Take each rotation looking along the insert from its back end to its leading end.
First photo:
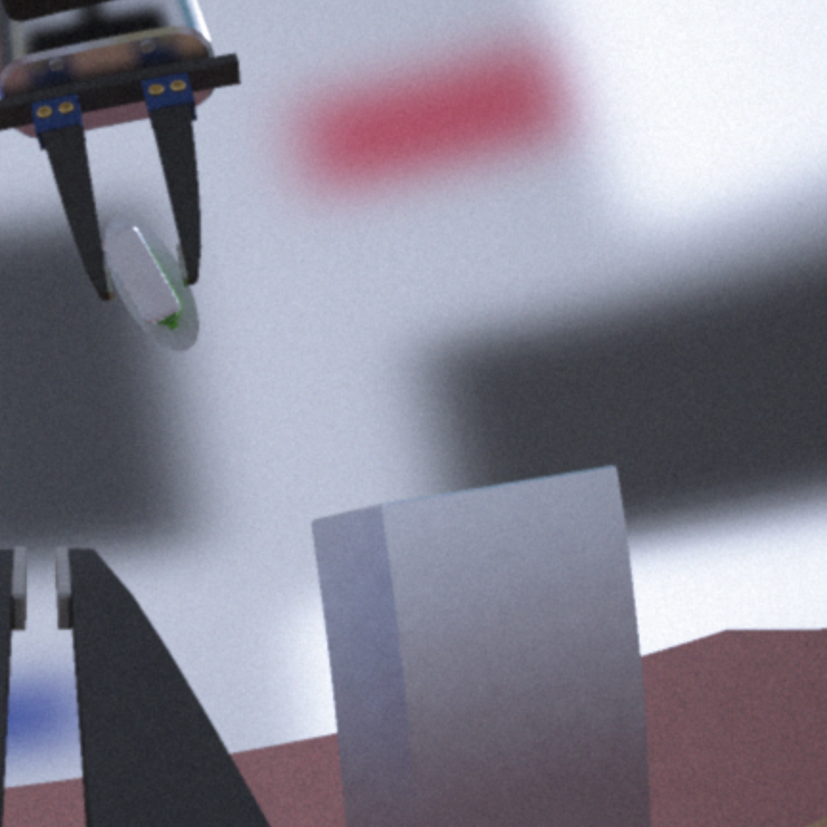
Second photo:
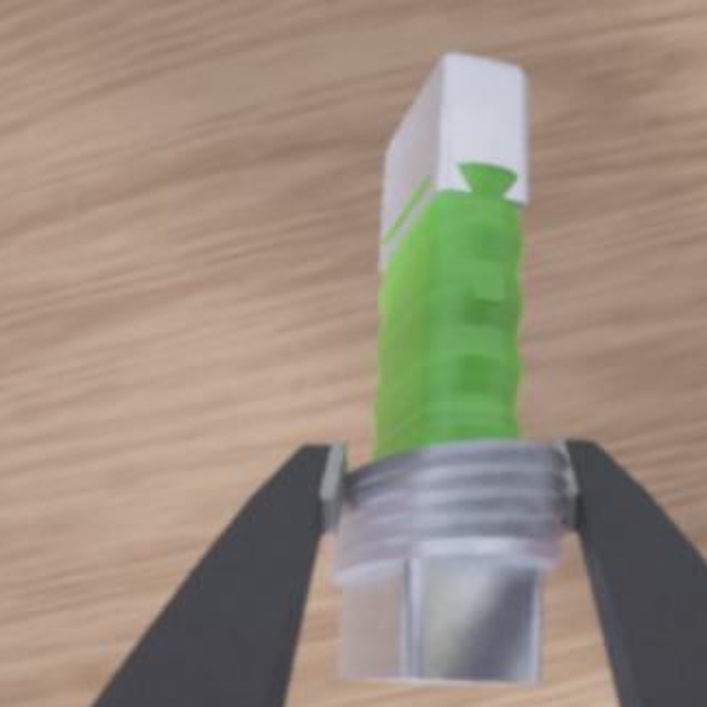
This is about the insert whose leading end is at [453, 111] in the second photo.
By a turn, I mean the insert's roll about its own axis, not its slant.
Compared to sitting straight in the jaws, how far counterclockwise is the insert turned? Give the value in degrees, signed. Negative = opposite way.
-19

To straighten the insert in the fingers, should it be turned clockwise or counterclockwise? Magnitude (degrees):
Counterclockwise, 19 deg

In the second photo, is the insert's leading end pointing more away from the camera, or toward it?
Away

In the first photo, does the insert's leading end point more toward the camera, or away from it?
Toward
